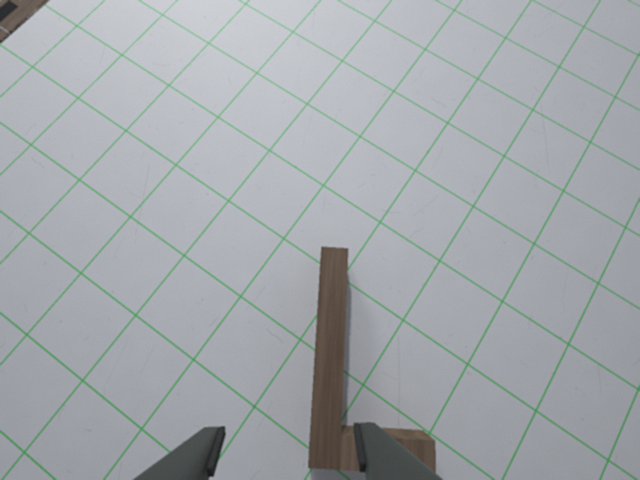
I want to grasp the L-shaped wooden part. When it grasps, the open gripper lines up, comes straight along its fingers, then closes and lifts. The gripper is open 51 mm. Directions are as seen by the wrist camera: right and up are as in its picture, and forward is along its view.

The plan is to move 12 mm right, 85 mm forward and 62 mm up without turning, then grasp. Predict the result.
It's held firmly, and lifts cleanly.

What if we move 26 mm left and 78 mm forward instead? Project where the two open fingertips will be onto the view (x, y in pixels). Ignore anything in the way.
(215, 363) and (298, 361)

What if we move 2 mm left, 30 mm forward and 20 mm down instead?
(238, 438) and (343, 435)
